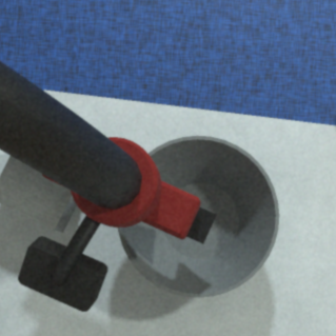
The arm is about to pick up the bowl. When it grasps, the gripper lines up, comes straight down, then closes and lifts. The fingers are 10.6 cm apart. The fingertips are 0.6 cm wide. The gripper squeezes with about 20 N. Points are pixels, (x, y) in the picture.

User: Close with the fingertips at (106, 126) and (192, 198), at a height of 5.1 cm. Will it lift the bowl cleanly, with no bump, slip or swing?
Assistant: No
